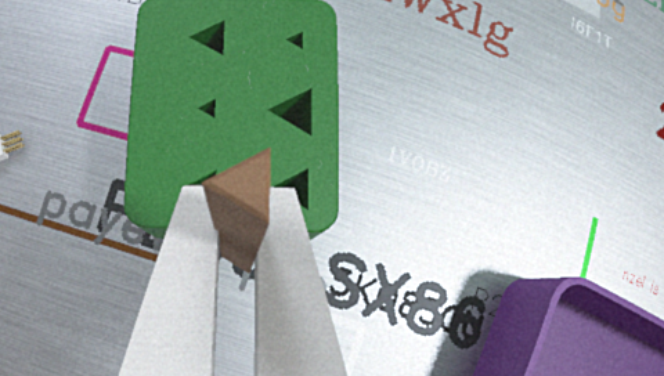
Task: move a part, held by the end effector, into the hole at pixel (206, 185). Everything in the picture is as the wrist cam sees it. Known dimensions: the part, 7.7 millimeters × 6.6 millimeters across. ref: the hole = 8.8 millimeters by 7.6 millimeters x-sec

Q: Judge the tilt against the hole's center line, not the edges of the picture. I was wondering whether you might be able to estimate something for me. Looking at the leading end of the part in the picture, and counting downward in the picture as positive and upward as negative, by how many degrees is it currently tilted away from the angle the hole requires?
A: +2.0°

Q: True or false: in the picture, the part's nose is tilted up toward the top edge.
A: False

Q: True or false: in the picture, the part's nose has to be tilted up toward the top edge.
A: True

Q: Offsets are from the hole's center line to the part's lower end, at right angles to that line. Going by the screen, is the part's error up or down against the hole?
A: The error is down on the screen.

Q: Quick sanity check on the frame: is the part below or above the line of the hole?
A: Below

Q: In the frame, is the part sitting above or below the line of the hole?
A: Below

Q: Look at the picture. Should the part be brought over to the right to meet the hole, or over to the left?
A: left
